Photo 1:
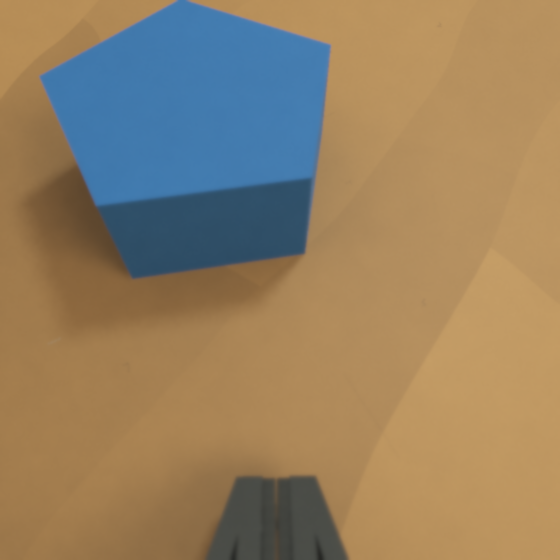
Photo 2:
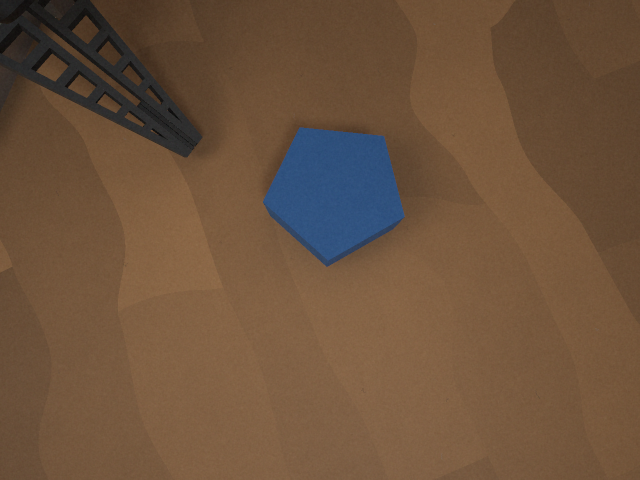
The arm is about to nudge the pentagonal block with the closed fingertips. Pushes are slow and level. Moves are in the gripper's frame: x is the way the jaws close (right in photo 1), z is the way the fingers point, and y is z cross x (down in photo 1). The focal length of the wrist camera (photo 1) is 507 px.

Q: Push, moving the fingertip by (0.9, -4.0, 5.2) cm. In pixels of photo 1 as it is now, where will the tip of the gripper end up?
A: (310, 181)

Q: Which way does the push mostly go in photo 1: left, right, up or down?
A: up

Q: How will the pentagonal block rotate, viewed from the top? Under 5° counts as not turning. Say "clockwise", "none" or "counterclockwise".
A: counterclockwise

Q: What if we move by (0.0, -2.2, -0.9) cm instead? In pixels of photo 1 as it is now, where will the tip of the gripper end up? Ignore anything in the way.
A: (275, 419)
